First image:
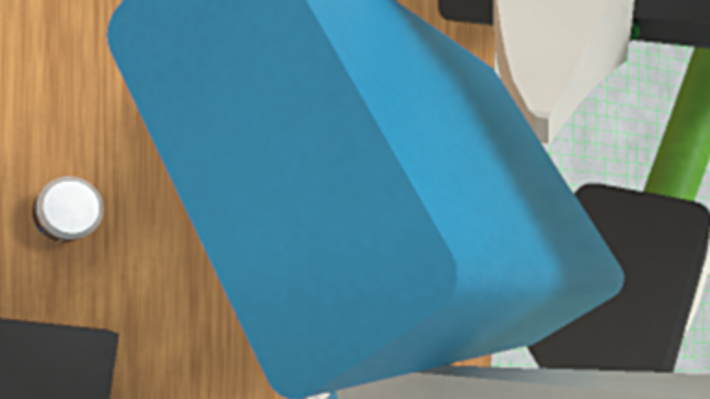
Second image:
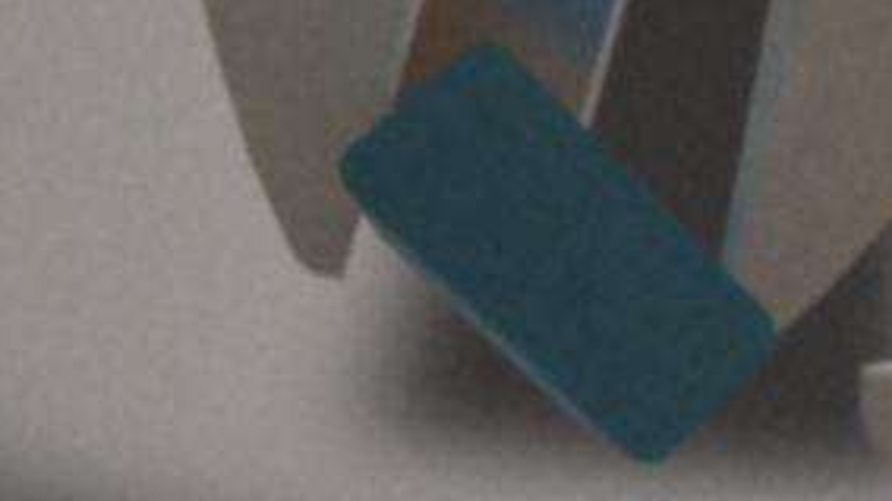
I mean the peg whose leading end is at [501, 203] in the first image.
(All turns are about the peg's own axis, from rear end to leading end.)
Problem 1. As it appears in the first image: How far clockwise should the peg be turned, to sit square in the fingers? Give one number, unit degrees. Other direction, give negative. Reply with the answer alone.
32
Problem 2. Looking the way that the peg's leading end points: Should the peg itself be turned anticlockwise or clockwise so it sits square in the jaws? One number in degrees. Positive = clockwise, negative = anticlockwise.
32
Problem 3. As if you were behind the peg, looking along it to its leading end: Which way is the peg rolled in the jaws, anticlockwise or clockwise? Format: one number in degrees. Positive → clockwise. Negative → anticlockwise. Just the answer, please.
-32
